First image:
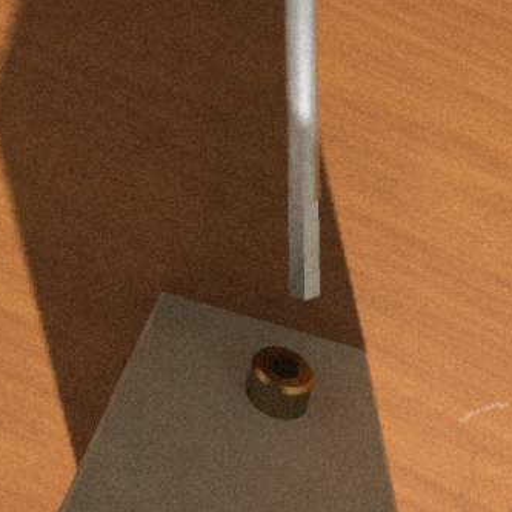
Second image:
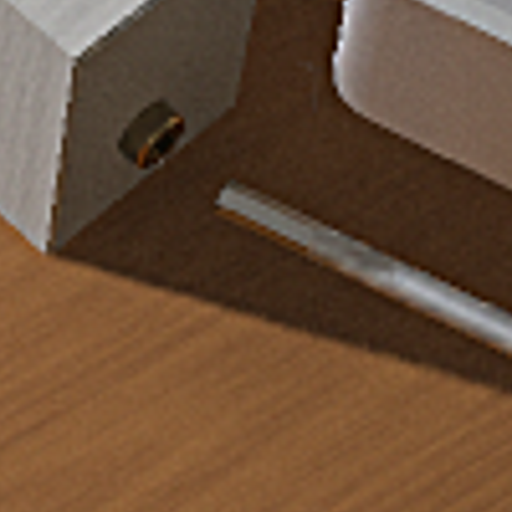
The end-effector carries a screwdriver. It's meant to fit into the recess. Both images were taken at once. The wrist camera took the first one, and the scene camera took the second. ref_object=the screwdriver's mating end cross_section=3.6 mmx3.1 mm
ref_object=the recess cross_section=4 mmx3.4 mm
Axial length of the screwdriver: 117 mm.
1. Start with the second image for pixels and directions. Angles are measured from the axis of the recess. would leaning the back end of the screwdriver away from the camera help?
no

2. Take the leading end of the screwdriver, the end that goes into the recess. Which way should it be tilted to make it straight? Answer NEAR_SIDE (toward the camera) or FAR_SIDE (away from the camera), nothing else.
FAR_SIDE

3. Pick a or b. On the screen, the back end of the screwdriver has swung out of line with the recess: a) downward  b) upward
b
